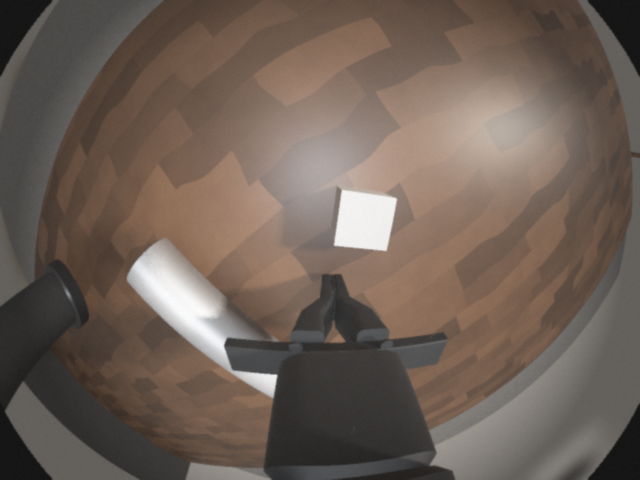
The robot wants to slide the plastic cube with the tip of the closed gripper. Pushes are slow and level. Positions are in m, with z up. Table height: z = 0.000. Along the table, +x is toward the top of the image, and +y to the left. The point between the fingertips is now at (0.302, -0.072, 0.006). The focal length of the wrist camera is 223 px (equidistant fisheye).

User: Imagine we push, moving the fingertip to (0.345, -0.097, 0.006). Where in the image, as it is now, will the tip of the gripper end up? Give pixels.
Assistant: (379, 220)

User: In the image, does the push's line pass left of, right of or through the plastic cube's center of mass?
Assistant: Right of it

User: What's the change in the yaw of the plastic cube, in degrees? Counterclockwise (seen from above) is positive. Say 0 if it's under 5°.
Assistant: 26

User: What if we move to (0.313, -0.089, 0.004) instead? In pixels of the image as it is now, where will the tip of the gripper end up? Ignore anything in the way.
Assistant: (361, 271)

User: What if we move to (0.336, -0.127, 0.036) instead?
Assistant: (449, 255)
